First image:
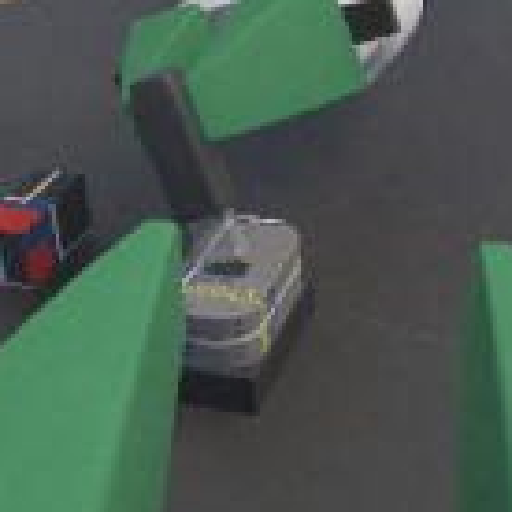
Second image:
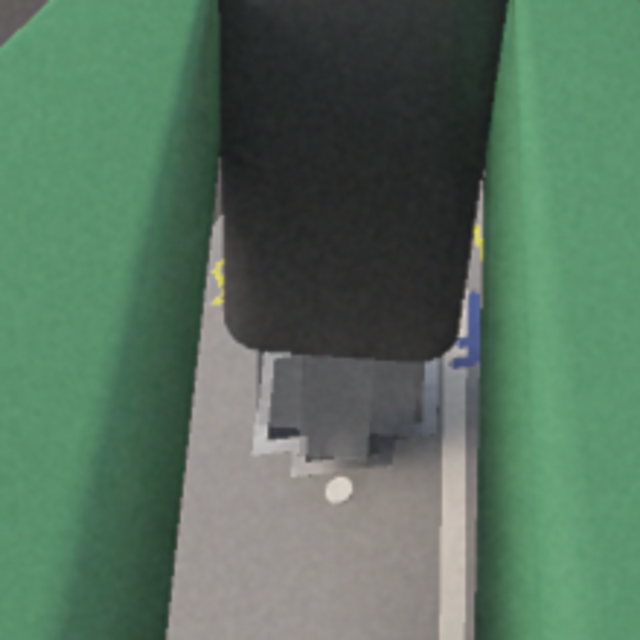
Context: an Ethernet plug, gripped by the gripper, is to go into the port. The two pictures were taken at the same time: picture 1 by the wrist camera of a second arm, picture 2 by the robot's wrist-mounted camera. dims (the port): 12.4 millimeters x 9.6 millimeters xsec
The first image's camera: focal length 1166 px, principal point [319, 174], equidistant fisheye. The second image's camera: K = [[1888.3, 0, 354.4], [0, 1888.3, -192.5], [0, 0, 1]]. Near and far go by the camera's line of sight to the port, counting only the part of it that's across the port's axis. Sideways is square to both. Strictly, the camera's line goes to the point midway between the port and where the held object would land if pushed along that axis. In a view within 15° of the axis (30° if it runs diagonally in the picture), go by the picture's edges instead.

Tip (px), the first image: [227, 258]
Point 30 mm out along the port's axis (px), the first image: [216, 173]

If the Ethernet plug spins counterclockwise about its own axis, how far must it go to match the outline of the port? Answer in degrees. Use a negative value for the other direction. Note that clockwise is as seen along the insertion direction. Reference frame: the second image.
1
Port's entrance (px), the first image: [225, 268]
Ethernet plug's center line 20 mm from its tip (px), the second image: [346, 243]

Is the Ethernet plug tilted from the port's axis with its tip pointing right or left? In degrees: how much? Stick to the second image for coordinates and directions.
15 degrees left

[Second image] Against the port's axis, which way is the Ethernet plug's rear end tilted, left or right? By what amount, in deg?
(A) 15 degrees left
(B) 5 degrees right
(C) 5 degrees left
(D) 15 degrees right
D
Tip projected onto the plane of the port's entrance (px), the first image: [228, 265]

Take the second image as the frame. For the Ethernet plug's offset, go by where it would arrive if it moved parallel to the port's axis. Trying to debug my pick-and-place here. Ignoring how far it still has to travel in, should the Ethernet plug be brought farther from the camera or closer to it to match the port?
Farther

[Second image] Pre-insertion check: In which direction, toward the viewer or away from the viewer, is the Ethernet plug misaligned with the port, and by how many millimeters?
Toward the viewer, 1.4 mm
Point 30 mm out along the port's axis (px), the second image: [220, 140]
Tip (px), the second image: [336, 392]
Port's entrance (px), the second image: [346, 389]

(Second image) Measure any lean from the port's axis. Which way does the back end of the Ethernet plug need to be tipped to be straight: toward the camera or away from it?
The back end needs to be tipped away from the camera.

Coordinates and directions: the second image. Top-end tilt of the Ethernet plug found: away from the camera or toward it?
The top end is tilted 12° toward the camera.
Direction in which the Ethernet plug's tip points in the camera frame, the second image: [-0.04, 0.72, 0.69]
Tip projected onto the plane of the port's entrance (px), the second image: [345, 408]
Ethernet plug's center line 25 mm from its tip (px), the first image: [194, 178]
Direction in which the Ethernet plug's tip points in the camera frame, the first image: [0.34, 0.90, 0.28]

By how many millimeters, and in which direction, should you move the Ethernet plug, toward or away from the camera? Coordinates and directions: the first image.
1.5 mm toward the camera
